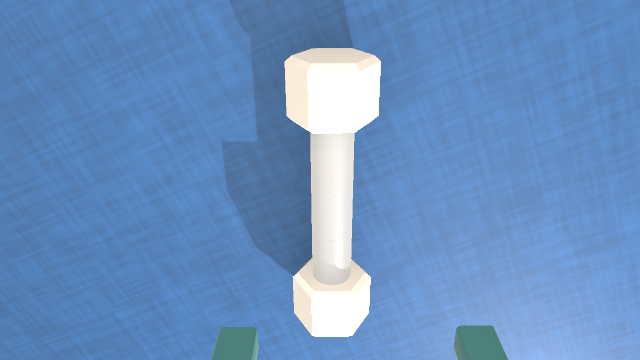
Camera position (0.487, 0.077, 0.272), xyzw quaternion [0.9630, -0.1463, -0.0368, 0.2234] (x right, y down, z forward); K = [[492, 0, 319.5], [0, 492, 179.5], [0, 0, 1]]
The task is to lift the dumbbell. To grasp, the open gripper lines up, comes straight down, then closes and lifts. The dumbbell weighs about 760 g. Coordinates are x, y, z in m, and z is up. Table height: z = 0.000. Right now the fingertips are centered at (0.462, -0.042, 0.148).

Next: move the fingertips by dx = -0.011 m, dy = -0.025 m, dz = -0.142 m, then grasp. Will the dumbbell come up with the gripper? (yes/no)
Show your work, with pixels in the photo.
Open fingertips: (281, 204) and (388, 203)
Their height above the table: 0.006 m
Way in: clear.
The fingers overlap it by 0.027 m from their tips.
Width at the pads: 0.024 m
Once gripped, the pads press on it head-on.
Weight: about 760 g
Center of mass: (332, 202), 0.009 m horizontally from the middle of where it's gripped
The pads can hold that.
Answer: yes
